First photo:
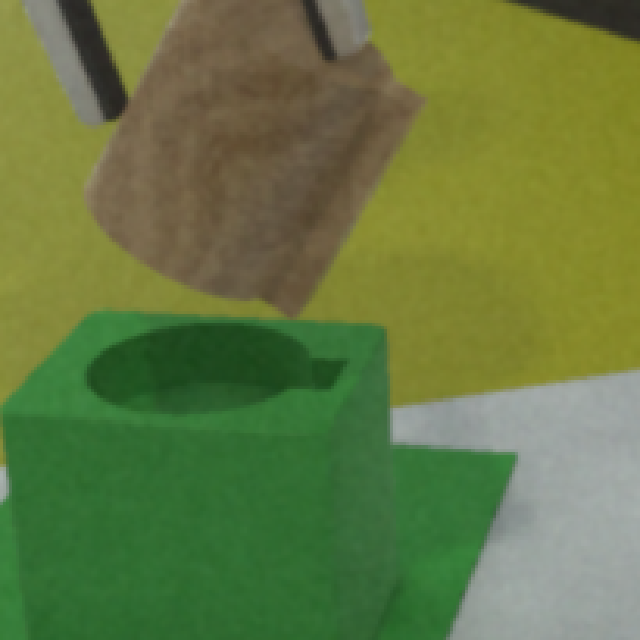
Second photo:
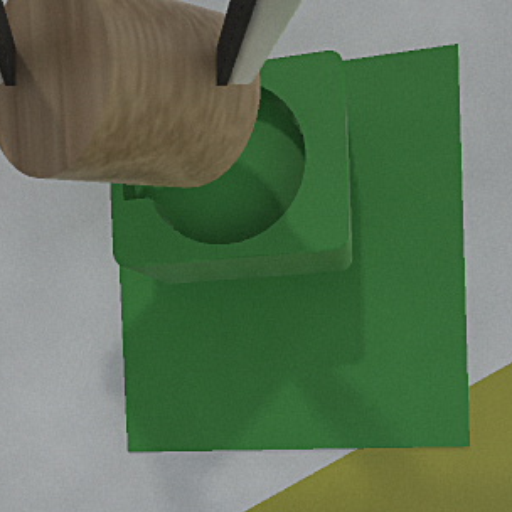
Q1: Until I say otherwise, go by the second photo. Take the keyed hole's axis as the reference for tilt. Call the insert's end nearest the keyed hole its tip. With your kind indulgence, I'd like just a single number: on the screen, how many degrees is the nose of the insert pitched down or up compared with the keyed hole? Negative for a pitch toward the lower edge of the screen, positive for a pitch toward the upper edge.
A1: +5°
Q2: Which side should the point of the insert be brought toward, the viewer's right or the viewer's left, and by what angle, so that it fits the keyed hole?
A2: The viewer's left, 31°
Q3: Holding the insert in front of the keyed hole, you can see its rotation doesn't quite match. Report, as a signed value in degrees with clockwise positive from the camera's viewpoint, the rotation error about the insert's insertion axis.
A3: +2 degrees
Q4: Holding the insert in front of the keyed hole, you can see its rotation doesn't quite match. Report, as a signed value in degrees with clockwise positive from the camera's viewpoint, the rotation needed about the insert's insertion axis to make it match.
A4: -2 degrees
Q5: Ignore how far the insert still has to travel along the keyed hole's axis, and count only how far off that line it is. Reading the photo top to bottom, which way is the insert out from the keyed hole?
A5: Toward the top
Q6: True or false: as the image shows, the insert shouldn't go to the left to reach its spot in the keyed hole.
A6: True
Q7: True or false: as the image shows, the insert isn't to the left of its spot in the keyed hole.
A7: False
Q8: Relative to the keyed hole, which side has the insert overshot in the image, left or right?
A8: Left
